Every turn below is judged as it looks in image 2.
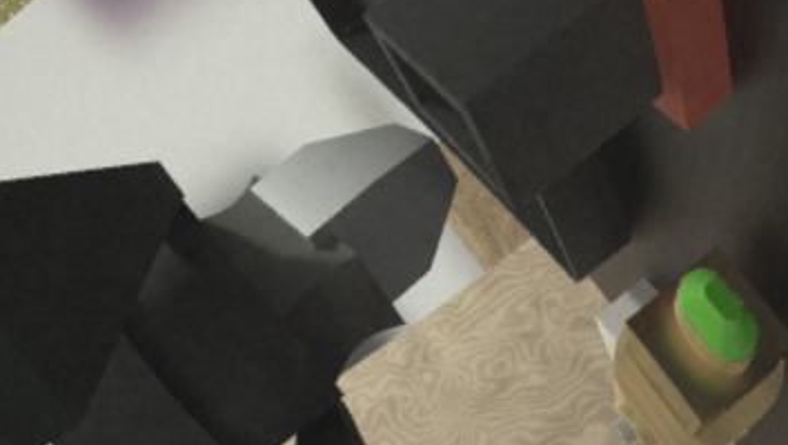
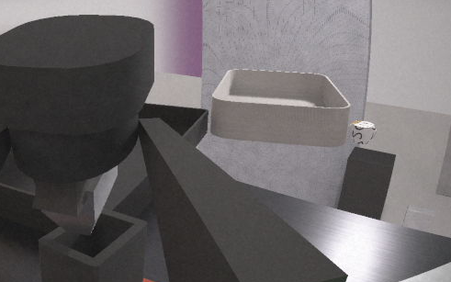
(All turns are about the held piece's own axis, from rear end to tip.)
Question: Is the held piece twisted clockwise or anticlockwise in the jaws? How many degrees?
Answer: clockwise, 17 deg
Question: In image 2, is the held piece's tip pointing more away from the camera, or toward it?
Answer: away
